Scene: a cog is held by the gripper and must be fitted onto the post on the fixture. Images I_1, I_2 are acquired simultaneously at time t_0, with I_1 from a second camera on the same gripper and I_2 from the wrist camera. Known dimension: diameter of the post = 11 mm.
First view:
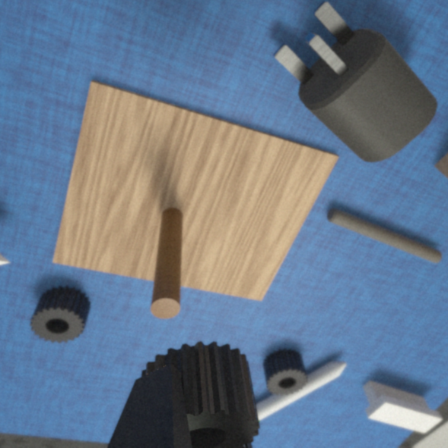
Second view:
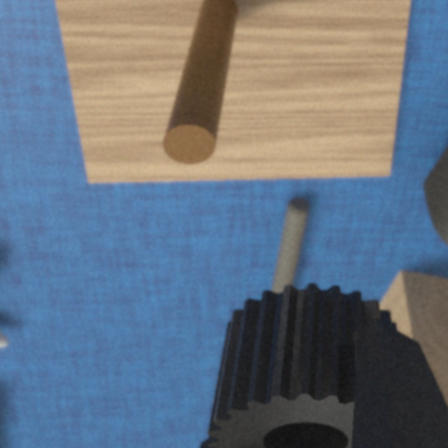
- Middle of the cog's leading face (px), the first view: x=195, y=372
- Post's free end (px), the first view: x=165, y=308
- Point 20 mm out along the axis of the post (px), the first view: x=161, y=357
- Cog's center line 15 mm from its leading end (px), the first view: x=200, y=438
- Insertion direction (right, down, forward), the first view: [-0.11, -0.46, 0.88]
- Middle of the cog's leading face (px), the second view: x=312, y=332
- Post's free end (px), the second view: x=189, y=145
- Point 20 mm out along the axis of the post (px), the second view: x=172, y=219
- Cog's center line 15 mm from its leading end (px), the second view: x=306, y=439
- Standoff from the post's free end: 41.0 mm
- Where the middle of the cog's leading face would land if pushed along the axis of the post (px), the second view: x=308, y=155
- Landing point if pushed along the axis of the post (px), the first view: x=194, y=261

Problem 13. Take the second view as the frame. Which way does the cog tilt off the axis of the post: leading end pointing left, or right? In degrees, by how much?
Right, 4°

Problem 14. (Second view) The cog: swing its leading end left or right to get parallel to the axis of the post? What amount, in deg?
Left, 4°

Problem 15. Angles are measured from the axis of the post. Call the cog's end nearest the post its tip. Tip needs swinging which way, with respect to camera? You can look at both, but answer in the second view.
Away from the camera.

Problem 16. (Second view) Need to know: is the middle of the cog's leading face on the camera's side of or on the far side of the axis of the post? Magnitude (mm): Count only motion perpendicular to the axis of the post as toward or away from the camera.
Far side, 1.2 mm

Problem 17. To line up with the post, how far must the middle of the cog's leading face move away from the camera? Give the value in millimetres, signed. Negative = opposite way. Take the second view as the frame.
-1.2

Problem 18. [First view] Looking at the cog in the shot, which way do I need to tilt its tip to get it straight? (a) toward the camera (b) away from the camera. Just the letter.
b

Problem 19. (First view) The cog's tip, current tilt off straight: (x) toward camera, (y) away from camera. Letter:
x
